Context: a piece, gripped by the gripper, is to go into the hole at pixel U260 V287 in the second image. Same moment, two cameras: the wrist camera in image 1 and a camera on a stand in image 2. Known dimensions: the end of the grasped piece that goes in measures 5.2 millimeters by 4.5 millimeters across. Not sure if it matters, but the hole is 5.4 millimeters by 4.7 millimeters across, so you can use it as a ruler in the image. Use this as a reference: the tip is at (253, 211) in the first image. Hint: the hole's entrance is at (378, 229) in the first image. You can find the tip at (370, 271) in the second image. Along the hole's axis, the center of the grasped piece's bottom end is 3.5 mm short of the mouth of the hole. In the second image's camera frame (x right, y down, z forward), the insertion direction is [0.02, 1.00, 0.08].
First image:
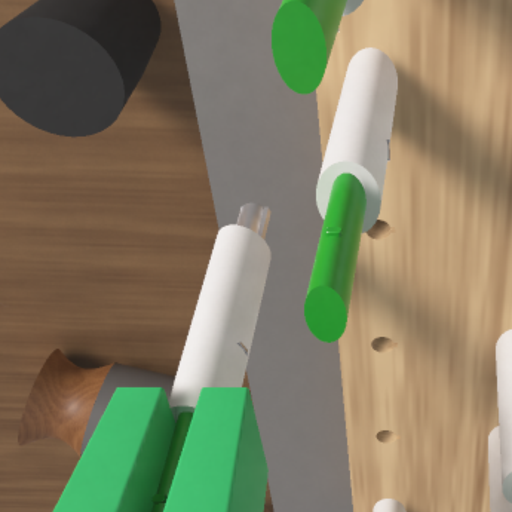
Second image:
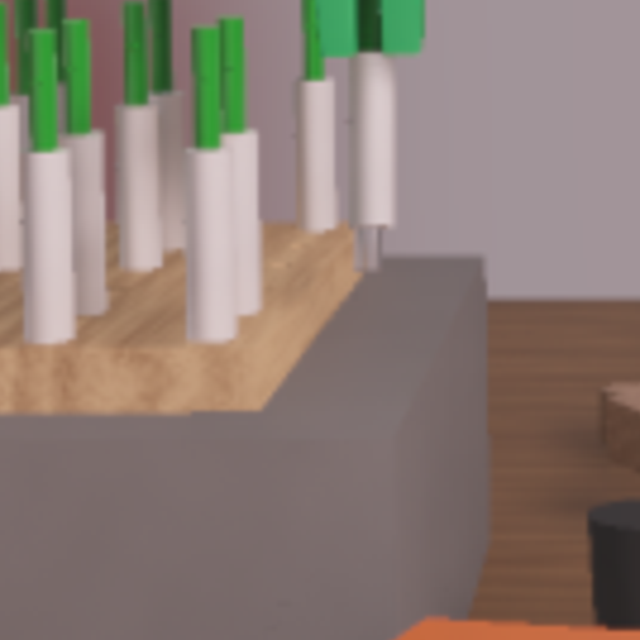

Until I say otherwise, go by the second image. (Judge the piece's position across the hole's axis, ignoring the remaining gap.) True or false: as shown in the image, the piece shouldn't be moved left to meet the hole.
False
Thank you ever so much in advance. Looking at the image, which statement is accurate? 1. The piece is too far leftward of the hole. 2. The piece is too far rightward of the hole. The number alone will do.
2
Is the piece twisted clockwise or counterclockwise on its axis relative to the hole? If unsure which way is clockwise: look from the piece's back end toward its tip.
counterclockwise
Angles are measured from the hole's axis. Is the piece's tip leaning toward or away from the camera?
It's leaning toward the camera.
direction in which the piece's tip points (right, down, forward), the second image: [0.00, 0.99, -0.11]
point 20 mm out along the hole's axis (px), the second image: (257, 177)
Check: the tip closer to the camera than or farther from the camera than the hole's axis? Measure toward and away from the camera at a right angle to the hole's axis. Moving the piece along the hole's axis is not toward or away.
closer
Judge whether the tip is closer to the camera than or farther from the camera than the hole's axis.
closer
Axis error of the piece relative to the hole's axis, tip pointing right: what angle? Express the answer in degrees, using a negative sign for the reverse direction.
-1
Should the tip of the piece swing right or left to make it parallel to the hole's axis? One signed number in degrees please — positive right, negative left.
1
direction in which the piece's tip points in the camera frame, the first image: [0.02, -0.73, 0.69]
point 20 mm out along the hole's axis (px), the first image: (367, 309)
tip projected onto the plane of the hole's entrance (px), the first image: (258, 198)
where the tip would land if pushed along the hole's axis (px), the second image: (370, 291)
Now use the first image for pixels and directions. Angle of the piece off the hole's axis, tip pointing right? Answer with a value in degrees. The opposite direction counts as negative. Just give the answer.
-3
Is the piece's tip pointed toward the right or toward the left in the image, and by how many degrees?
Toward the left, 3°
